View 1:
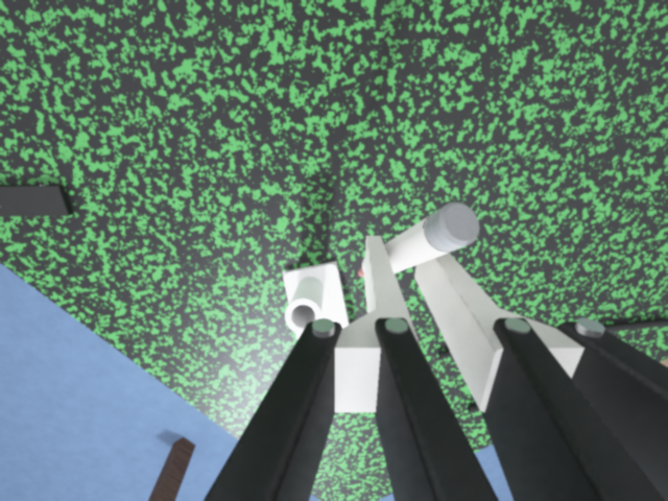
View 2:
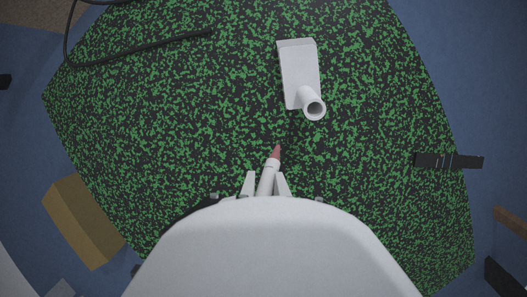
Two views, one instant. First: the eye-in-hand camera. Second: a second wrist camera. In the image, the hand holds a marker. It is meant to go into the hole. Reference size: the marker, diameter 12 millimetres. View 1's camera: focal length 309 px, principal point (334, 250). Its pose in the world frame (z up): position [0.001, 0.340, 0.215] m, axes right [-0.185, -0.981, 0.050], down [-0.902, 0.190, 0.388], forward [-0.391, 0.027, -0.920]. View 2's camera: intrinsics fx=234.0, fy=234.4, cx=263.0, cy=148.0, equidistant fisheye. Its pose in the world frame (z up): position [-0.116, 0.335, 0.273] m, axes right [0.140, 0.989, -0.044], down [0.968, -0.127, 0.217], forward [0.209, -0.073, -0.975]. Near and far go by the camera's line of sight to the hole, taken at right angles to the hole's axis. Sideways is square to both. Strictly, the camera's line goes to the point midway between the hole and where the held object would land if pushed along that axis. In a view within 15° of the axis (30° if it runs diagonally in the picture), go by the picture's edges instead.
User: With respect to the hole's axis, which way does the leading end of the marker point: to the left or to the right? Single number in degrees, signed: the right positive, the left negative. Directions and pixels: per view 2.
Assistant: 21

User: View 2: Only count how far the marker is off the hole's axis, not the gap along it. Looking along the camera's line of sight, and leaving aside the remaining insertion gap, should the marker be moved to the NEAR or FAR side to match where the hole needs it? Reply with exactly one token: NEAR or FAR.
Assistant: NEAR

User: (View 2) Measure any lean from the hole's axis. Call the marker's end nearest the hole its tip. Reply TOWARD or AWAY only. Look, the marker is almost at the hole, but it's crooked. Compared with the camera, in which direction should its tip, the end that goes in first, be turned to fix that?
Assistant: AWAY

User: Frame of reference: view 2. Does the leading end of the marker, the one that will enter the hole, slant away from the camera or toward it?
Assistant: toward

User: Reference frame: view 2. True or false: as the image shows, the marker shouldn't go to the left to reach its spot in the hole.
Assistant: True

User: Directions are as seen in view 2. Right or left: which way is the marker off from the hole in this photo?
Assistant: It's off to the left.

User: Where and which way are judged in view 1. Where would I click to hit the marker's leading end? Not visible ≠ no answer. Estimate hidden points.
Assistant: (357, 274)

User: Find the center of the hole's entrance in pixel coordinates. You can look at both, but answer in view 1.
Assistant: (303, 316)

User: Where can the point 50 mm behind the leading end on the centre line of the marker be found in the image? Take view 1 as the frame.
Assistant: (397, 254)

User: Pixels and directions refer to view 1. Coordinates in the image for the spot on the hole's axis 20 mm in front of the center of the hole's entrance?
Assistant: (299, 330)

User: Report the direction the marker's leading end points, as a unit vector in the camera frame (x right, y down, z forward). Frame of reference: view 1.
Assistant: [-0.23, 0.23, 0.95]

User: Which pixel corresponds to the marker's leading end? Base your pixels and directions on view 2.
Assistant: (279, 140)

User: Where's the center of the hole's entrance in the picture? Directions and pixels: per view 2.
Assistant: (315, 109)

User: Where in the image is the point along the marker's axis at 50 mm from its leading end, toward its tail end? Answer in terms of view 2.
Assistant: (265, 187)

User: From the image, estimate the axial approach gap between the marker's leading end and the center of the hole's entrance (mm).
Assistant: 11 mm

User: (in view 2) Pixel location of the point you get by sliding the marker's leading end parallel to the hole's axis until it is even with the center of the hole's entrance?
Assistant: (279, 135)

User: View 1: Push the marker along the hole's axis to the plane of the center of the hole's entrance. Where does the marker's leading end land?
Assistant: (356, 270)

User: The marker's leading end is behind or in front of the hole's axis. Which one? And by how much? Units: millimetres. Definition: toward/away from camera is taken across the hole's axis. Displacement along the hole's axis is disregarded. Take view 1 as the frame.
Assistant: In front, 29 mm

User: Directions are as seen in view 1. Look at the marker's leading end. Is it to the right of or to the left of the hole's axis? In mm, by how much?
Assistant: Right, 29 mm

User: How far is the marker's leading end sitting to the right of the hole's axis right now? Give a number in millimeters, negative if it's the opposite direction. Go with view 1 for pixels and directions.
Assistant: 29
